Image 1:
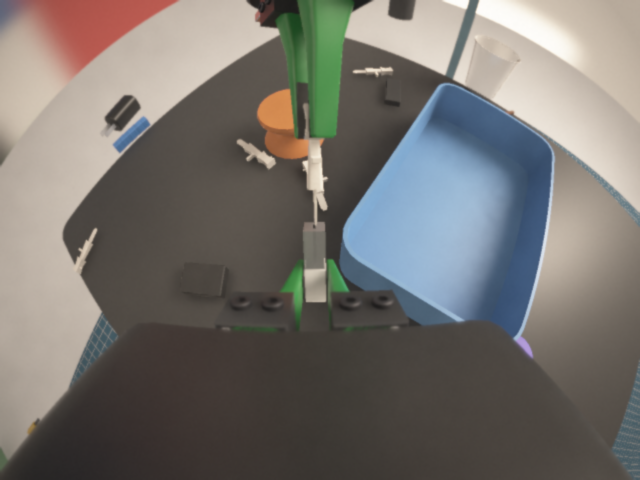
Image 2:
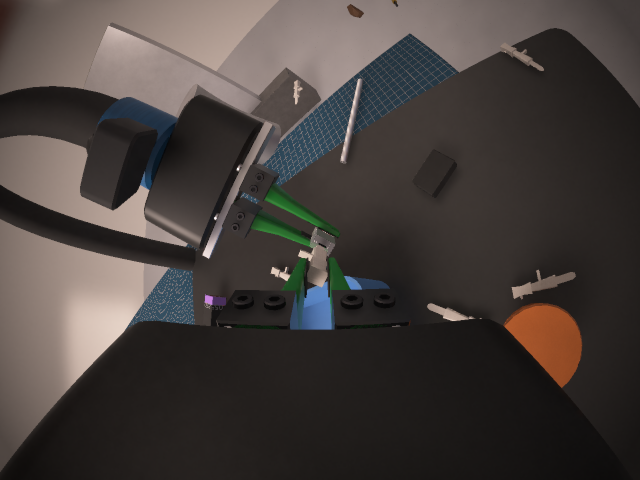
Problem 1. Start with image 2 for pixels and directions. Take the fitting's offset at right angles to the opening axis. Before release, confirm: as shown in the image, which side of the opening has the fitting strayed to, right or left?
Left
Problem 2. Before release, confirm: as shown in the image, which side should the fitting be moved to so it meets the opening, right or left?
Right
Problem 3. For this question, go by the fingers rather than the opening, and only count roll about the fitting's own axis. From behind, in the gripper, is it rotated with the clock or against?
with
